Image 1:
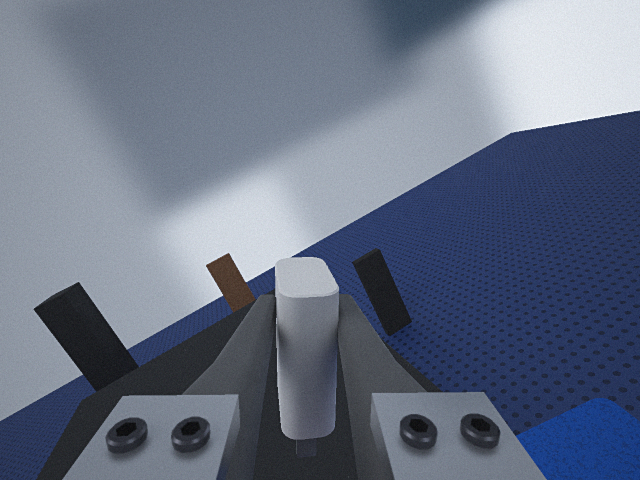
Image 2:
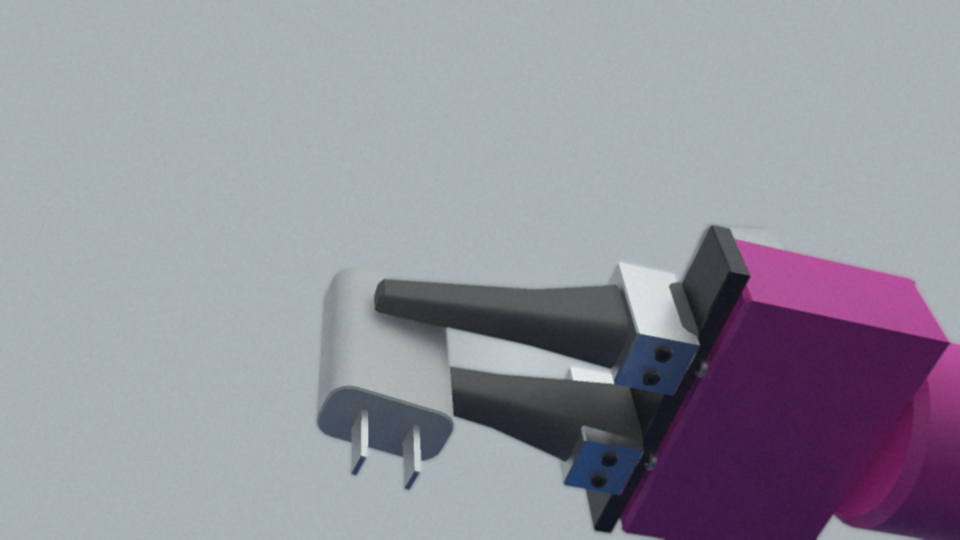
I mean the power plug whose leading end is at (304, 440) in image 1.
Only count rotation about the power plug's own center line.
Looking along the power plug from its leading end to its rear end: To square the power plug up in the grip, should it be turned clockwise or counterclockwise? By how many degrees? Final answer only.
7 degrees counterclockwise

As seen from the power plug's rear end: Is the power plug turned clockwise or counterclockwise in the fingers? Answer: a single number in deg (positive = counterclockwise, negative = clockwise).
+7

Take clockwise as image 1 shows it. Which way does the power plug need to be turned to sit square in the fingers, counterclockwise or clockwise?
clockwise

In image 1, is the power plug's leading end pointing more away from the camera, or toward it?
away
